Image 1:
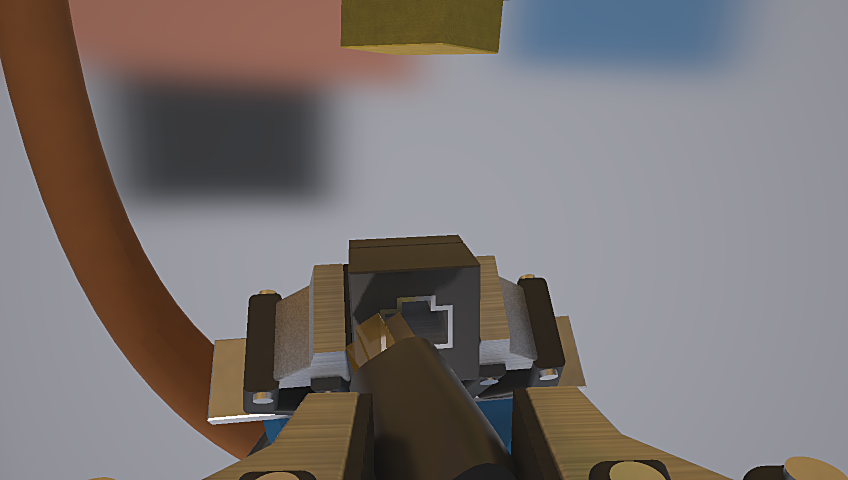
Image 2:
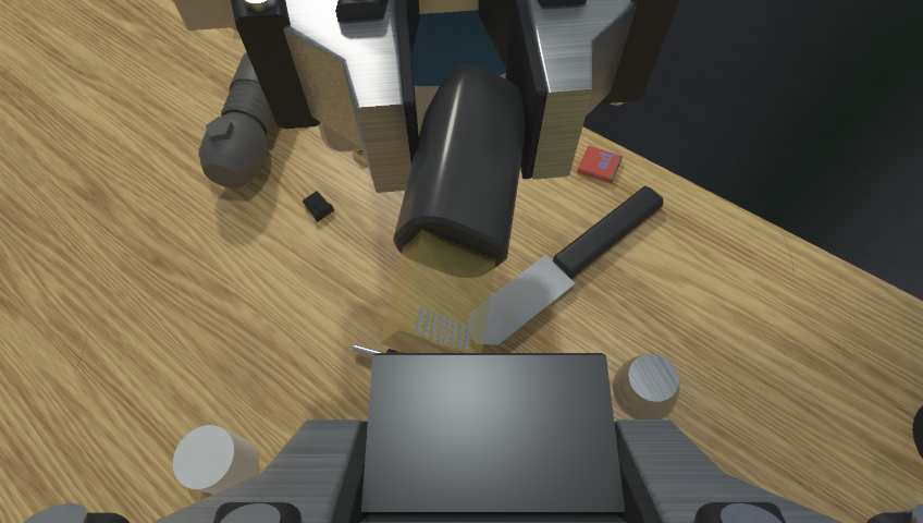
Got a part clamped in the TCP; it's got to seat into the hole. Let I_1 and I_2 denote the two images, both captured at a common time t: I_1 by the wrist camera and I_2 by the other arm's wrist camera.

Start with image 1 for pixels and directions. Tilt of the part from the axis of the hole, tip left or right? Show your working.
Tip at [381, 342]
30 mm back along its center line: [428, 438]
If it were straight, that would be at [392, 444]
The difference has a component of 36.5 px right
At about 7.65 px/mm, that's 36.5 / 7.65 = 4.8 mm
Its rear end leans asin(4.8 / 30) = 9° that way, so its tip points left
Answer: left
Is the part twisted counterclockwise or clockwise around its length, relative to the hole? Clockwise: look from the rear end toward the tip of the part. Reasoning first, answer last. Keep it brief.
Across its tip, its midline runs from [354, 359] to [407, 324]
Matched to the hole, that would run from [349, 346] to [411, 337]
So it's rolled about 28° counterclockwise
Answer: counterclockwise
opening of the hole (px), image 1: [416, 328]
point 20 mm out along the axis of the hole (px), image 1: [431, 382]
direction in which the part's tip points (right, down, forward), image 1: [-0.28, -0.26, 0.92]
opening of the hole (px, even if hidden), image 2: [485, 384]
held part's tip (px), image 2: [429, 352]
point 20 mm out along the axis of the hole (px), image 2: [482, 246]
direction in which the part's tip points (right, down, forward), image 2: [-0.16, 0.88, -0.45]
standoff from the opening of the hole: 4.2 mm
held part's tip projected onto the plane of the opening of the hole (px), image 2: [428, 383]
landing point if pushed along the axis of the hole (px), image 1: [380, 332]
